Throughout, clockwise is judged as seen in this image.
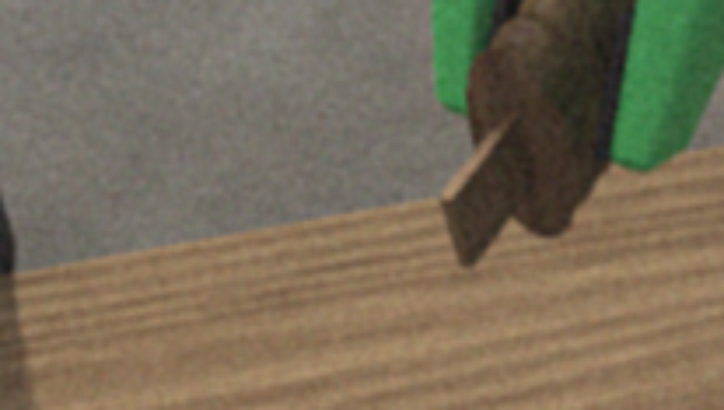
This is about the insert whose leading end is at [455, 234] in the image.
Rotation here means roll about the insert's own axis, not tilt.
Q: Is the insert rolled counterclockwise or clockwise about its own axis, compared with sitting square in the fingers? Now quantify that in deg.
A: 10.9° counterclockwise
